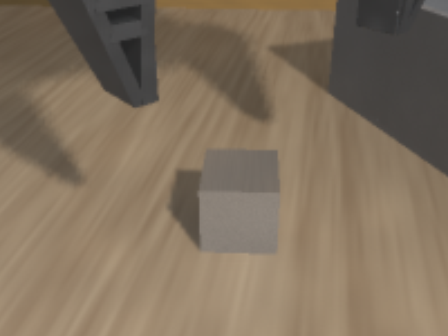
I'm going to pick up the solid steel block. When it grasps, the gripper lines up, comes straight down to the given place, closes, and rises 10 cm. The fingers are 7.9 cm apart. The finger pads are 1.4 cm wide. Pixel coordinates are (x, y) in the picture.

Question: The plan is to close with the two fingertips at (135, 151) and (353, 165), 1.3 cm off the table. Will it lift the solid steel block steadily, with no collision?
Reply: No
